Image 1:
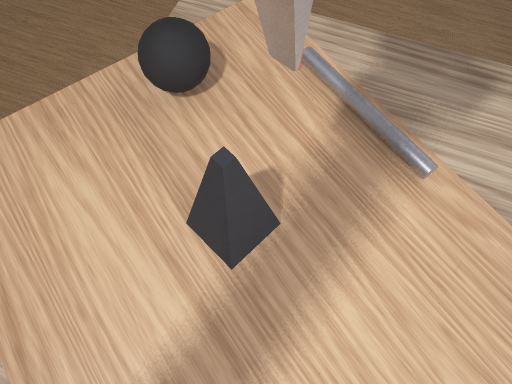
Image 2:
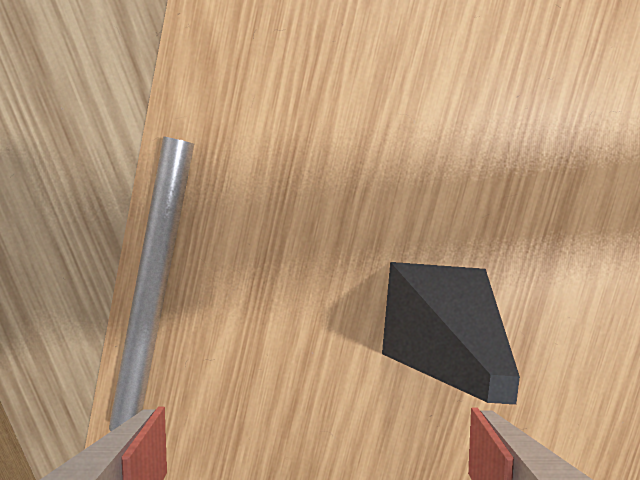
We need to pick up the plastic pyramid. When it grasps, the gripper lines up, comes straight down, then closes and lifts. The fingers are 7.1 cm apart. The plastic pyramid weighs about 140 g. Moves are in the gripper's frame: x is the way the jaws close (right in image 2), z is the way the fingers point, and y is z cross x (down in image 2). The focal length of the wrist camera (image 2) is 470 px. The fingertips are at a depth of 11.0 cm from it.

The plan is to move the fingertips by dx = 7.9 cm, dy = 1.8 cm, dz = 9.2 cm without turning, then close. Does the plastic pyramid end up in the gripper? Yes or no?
Yes

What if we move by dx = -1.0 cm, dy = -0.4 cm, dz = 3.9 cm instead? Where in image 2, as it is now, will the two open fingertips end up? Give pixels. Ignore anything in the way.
[175, 359] and [399, 360]

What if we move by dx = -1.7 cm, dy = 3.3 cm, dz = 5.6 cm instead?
[171, 443] and [368, 443]

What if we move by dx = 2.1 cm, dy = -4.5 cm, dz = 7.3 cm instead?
[280, 223] and [468, 224]

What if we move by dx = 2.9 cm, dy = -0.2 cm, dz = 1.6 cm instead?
[292, 400] and [557, 401]
